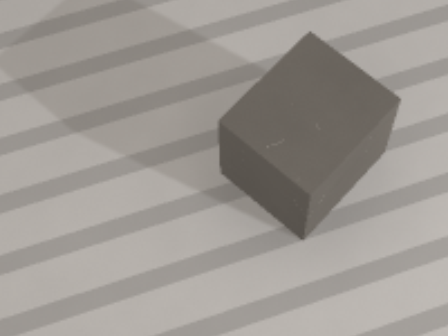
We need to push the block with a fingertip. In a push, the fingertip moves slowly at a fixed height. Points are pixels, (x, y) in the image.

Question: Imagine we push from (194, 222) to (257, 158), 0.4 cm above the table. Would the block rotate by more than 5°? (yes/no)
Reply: yes
